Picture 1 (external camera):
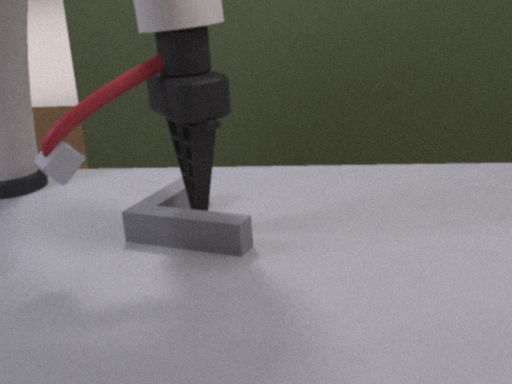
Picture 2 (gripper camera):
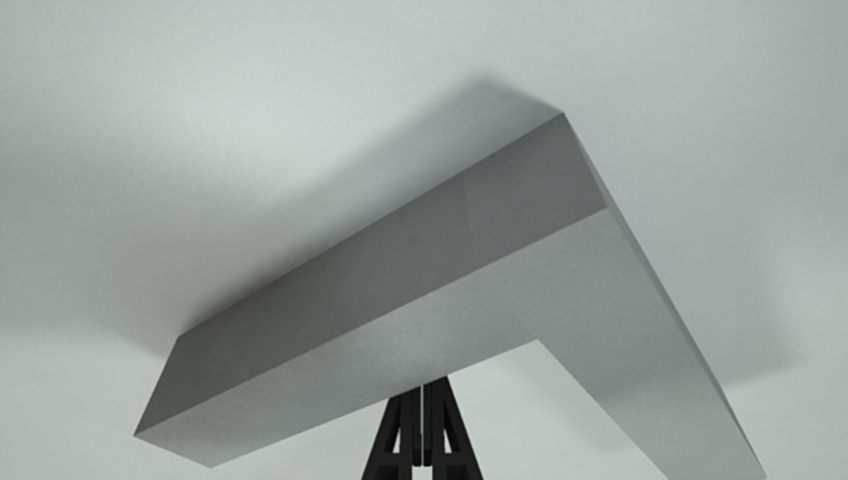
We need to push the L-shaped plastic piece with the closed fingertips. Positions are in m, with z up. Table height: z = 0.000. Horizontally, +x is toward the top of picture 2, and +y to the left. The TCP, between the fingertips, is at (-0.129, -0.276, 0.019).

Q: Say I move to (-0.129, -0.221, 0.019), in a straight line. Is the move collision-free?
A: No.
